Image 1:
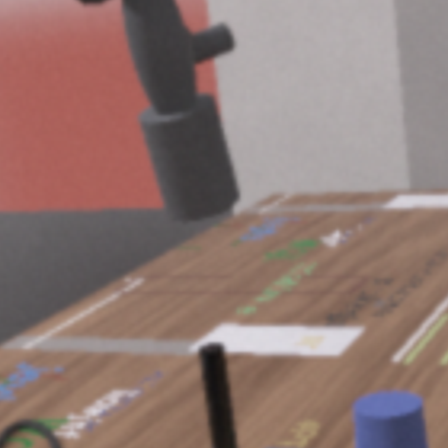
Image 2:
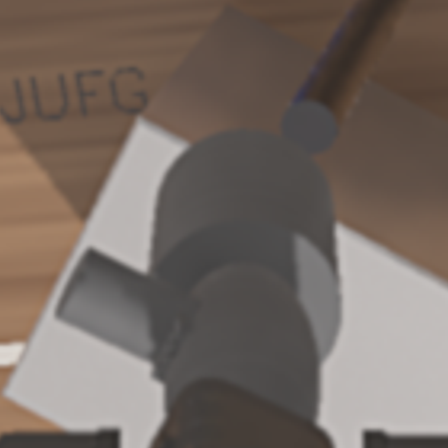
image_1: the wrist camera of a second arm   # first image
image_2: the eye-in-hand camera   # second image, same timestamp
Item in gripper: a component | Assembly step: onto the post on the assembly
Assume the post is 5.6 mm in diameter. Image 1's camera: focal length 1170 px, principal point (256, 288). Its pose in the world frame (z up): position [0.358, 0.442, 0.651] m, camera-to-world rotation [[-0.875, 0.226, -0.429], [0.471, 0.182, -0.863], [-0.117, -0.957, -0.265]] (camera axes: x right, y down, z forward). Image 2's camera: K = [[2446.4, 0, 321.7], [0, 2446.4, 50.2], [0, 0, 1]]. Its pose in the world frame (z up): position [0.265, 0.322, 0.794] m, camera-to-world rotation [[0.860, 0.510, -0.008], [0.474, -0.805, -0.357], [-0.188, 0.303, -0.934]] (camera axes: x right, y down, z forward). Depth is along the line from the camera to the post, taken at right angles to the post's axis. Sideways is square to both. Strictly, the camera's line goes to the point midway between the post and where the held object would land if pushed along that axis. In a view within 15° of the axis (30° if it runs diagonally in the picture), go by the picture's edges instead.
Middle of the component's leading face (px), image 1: (203, 205)
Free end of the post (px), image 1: (211, 346)
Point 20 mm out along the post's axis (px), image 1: (198, 253)
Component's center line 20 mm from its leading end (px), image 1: (177, 110)
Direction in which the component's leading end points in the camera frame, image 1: [0.23, 0.87, 0.43]
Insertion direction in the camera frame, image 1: [0.12, 0.96, 0.27]
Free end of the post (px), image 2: (308, 127)
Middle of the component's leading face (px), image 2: (244, 212)
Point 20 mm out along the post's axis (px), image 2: (265, 202)
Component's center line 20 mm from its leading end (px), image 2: (243, 308)
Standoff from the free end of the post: 30.0 mm
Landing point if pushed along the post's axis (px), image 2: (312, 97)
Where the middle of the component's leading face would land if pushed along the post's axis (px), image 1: (222, 348)
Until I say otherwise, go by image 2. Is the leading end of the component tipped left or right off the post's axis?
Left
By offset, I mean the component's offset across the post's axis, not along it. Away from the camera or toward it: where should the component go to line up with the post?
Away from it
